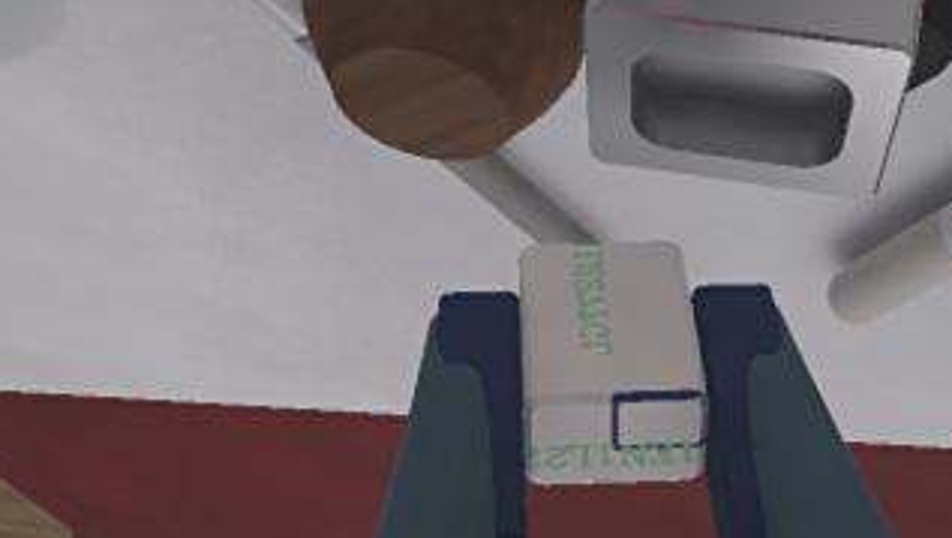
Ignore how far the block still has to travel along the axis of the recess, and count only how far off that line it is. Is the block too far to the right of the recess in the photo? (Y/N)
N
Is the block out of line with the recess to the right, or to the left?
left
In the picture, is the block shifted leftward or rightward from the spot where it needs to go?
It's shifted leftward.
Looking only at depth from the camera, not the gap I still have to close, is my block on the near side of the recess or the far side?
It's on the far side.
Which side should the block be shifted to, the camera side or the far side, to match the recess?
The camera side, 8.7 mm.
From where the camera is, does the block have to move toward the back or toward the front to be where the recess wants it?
front
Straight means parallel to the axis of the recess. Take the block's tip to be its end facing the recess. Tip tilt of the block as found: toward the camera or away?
As found, the tip is tilted 26° away from the camera.
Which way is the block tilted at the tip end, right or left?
Left
